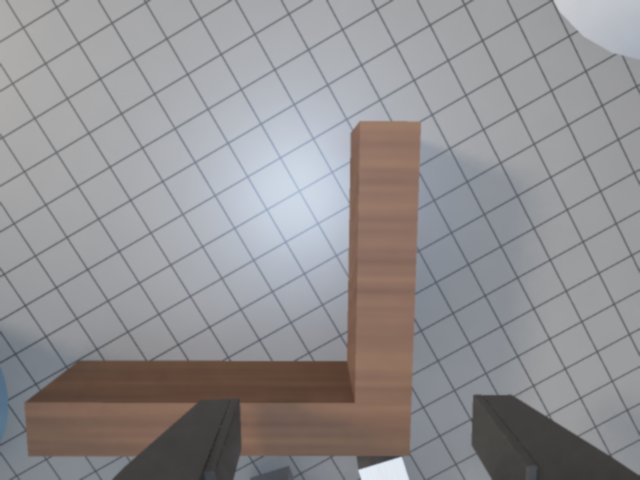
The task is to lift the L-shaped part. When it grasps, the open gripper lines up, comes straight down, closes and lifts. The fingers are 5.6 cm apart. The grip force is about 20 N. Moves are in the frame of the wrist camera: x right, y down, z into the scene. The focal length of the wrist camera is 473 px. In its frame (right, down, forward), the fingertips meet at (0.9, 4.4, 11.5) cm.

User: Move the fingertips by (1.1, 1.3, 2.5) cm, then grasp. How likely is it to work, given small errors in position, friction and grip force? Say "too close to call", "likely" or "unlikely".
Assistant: unlikely
